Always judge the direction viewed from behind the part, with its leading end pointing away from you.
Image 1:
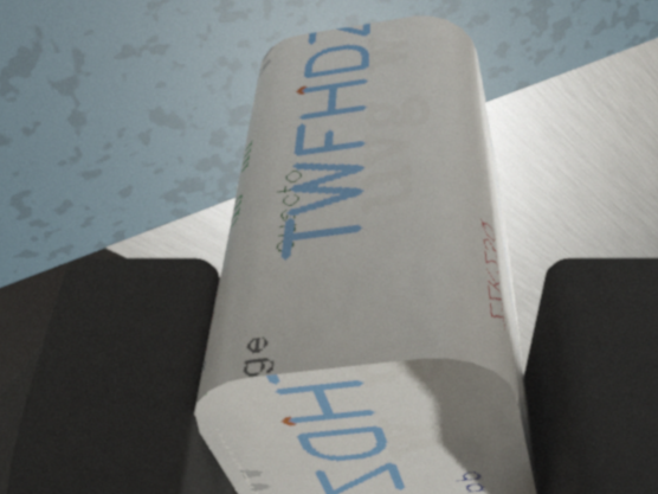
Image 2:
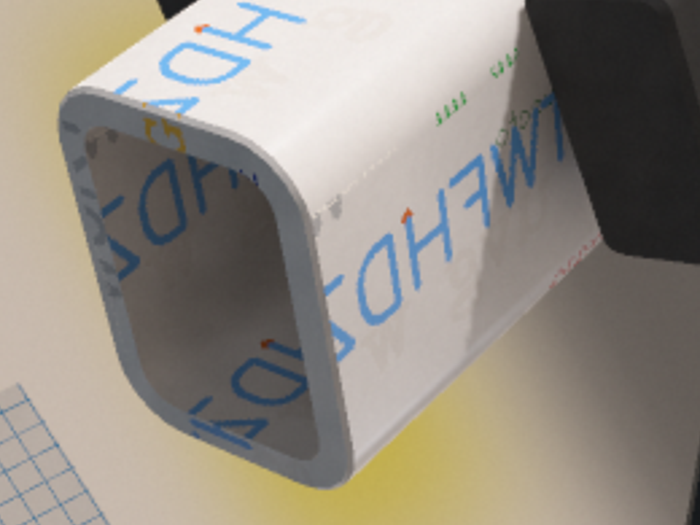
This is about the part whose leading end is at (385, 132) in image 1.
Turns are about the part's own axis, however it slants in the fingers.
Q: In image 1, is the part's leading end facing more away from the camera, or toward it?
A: Away
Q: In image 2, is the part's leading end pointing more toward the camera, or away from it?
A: Toward
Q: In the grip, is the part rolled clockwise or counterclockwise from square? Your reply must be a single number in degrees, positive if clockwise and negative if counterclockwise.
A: -12
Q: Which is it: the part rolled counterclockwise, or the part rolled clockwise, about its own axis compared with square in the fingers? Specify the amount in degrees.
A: Counterclockwise, 12°
